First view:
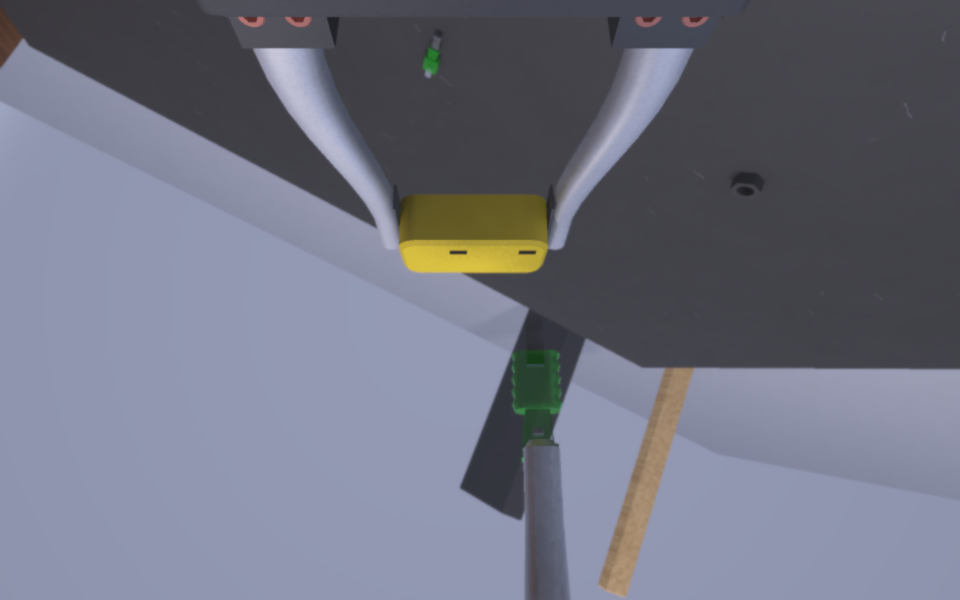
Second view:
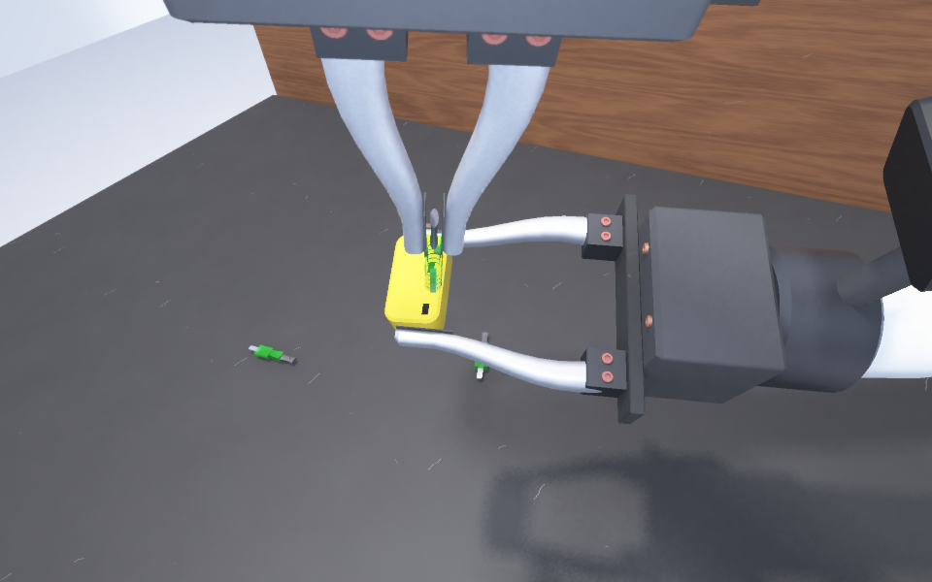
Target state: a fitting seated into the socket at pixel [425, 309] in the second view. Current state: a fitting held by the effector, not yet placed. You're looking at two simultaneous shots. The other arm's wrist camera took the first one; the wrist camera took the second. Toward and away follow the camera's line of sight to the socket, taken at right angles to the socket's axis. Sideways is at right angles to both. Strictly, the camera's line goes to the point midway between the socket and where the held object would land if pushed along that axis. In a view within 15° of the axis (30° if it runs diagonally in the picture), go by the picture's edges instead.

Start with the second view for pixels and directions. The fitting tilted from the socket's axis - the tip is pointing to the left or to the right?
Left
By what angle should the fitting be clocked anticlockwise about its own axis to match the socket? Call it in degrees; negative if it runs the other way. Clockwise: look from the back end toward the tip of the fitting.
-6
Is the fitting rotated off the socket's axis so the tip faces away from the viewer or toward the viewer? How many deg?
Away, 4 deg
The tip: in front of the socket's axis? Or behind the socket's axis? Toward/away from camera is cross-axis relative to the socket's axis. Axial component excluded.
In front
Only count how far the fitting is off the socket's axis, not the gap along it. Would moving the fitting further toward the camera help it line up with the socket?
No
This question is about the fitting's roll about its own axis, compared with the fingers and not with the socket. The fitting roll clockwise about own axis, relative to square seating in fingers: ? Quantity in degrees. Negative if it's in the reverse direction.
0
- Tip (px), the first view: (533, 318)
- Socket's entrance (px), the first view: (527, 252)
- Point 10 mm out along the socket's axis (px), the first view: (528, 284)
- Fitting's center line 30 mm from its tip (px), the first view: (538, 427)
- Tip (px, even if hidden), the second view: (433, 289)
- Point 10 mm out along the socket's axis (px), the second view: (421, 299)
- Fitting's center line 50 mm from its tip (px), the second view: (434, 221)
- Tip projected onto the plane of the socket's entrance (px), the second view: (441, 310)
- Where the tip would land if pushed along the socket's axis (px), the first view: (531, 242)
